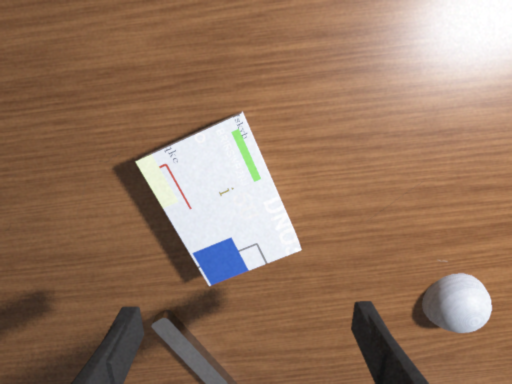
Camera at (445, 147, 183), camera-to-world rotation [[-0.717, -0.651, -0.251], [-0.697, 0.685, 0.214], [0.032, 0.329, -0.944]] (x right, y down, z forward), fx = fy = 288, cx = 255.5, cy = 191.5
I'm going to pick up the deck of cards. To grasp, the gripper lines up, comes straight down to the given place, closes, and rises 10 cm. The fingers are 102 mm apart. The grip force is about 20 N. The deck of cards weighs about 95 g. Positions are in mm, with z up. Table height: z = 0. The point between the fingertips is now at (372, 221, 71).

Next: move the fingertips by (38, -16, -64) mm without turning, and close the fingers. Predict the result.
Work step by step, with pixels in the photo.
Open fingertips: (144, 200) and (301, 198)
Their height above the table: 7 mm
Way in: clear.
The fingers overlap it by 12 mm from their tips.
Width at the pads: 79 mm
Once gripped, the pads press on it about 25° from head-on.
Weight: about 95 g
Center of mass: (224, 203), 2 mm horizontally from the middle of where it's gripped
The pads can hold that.
Answer: It's held firmly, and lifts cleanly.

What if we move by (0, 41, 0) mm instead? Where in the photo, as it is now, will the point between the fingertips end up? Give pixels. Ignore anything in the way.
(193, 364)

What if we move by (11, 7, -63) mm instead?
(228, 247)
